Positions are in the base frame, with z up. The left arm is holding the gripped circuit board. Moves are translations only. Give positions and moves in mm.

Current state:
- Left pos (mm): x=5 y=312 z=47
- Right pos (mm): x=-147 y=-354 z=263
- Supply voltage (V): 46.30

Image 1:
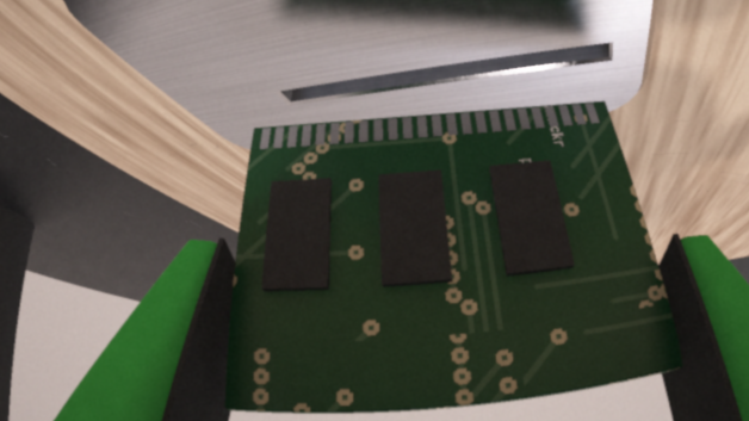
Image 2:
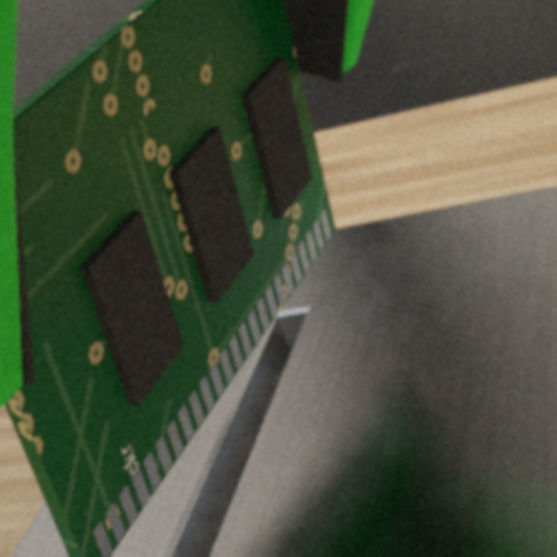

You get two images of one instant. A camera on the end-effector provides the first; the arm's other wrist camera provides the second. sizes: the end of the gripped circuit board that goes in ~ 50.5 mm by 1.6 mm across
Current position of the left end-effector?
x=5 y=312 z=47
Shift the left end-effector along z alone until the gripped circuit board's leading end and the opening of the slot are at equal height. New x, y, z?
x=5 y=312 z=38
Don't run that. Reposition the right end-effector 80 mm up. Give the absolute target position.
x=-147 y=-354 z=343
